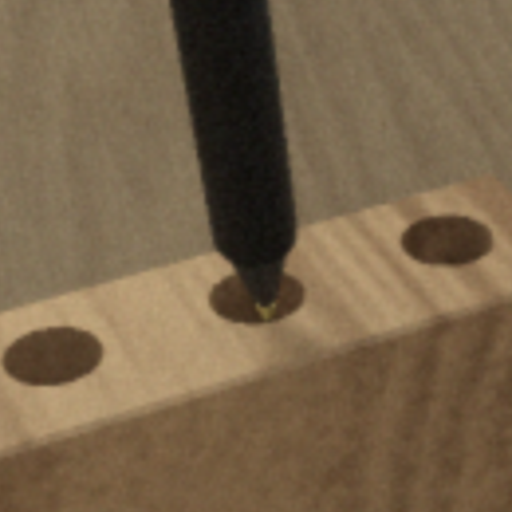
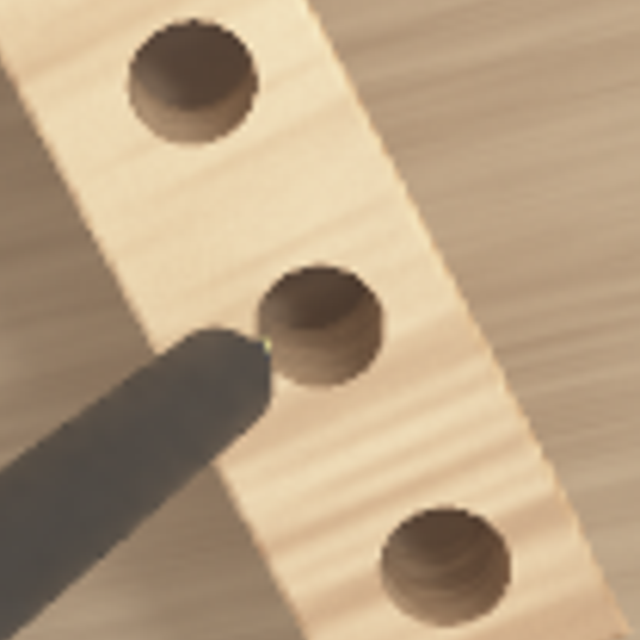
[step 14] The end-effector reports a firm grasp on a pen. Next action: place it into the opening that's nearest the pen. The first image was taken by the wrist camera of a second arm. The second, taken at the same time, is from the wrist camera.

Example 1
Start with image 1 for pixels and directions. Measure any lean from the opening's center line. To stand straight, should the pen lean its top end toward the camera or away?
away
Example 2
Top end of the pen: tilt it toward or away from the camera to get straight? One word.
away
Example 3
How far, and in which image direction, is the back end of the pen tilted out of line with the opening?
2.5° to the left
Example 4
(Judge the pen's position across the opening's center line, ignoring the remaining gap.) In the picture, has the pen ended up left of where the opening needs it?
No
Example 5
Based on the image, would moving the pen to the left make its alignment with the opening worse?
No
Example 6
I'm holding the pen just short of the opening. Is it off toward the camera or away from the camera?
It's off toward the camera.
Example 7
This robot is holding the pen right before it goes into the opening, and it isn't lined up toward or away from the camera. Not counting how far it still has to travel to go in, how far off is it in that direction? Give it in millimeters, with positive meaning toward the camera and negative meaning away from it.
+4.9 mm
